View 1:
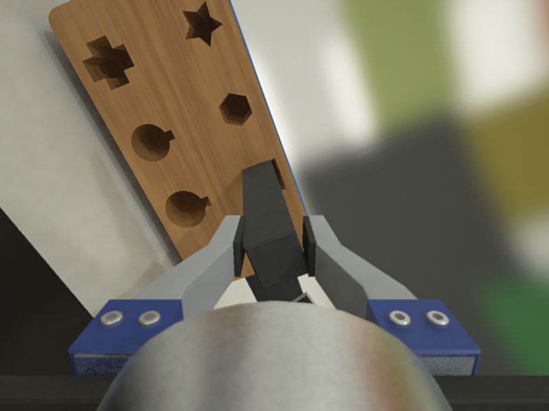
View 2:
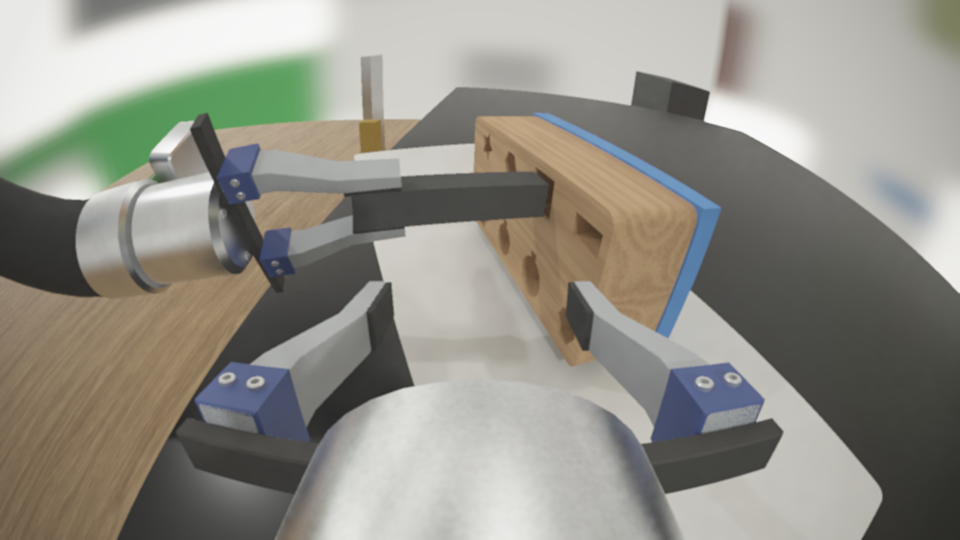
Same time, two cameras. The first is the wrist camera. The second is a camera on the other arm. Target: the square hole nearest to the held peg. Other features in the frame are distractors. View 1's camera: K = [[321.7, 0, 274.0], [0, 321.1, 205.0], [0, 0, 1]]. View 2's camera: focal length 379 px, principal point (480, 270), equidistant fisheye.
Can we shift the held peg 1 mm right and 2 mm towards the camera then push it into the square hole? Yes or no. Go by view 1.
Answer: No. That move goes the wrong way. Swing the held peg's rear end 2° left, pivoting on its tip. Move the held peg 1 mm right and 2 mm away from the camera. Then push it straight in.
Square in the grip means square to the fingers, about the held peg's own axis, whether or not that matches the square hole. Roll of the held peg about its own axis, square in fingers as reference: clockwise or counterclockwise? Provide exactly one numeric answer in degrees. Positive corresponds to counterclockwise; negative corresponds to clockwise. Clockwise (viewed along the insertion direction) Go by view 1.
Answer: 19
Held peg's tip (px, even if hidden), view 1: (261, 178)
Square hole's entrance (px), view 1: (264, 180)
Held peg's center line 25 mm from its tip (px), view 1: (264, 191)
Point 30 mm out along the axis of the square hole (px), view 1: (265, 196)
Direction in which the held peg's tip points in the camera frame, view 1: [-0.10, -0.37, 0.92]
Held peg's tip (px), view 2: (539, 193)
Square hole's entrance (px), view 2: (542, 193)
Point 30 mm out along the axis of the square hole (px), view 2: (492, 197)
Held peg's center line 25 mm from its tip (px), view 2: (499, 195)
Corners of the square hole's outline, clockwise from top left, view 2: (535, 168), (553, 182), (548, 220), (531, 203)
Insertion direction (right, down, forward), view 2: [0.95, -0.13, 0.27]
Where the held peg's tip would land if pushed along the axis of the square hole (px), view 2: (540, 193)
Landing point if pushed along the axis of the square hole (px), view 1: (261, 178)
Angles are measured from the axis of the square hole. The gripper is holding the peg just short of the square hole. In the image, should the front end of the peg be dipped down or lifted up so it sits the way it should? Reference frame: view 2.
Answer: up
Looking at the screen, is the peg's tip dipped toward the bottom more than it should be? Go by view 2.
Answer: Yes
